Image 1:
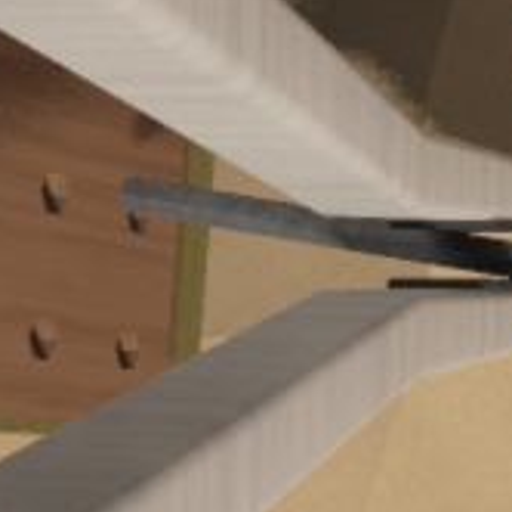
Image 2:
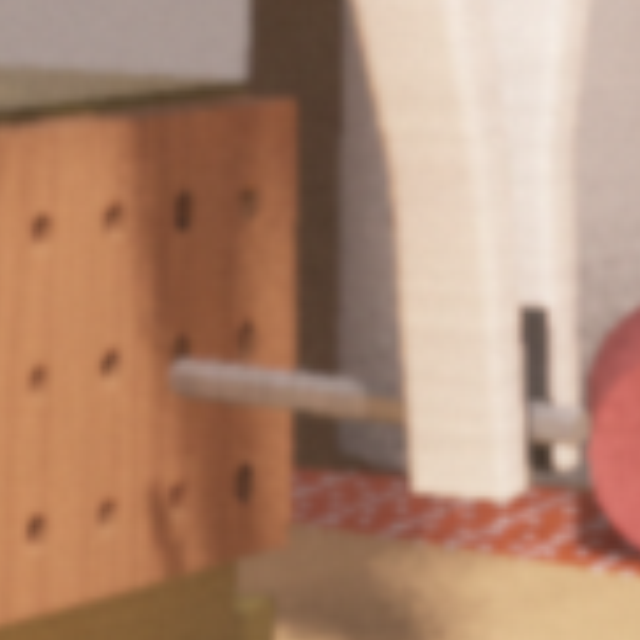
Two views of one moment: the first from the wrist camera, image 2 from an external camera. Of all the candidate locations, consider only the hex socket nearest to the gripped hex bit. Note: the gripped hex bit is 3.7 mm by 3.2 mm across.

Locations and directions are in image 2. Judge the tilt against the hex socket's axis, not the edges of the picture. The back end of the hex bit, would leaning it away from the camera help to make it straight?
Yes
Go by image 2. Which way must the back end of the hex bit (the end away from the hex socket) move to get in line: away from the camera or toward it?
Away from the camera
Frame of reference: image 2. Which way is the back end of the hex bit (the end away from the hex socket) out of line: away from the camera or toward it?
Toward it
